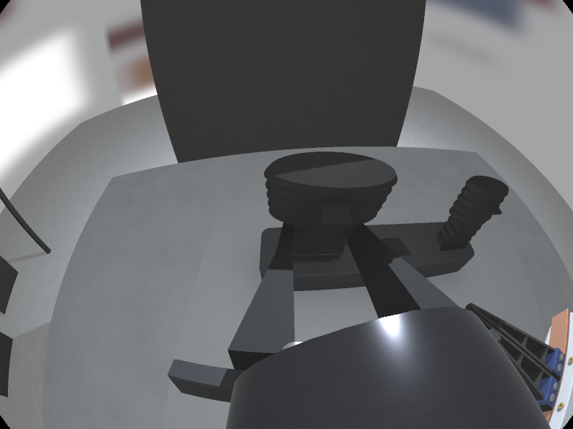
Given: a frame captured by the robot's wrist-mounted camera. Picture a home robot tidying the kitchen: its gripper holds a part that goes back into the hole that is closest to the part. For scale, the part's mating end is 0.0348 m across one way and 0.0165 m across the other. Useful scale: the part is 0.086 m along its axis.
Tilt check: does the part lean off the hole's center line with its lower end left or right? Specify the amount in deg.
left, 2 degrees

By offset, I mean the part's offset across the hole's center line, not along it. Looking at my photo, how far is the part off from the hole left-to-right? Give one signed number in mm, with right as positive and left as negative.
+7.3 mm

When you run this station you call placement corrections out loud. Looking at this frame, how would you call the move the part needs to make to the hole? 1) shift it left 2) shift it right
1

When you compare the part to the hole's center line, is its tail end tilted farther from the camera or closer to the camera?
closer

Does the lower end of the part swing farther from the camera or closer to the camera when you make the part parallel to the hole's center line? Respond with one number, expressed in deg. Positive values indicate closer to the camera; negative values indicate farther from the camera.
11

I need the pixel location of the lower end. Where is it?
(314, 250)

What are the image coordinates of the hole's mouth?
(303, 251)

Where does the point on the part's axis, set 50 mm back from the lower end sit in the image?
(324, 214)

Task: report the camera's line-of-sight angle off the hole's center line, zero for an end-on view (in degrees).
33 degrees

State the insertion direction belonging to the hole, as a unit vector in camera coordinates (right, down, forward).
[0.01, 0.68, 0.73]

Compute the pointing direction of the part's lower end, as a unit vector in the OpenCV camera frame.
[0.01, 0.52, 0.85]

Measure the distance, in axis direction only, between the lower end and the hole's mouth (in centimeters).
0.18 cm

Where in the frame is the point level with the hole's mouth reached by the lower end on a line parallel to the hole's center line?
(313, 251)

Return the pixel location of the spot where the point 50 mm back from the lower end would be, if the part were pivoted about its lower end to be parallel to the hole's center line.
(321, 200)
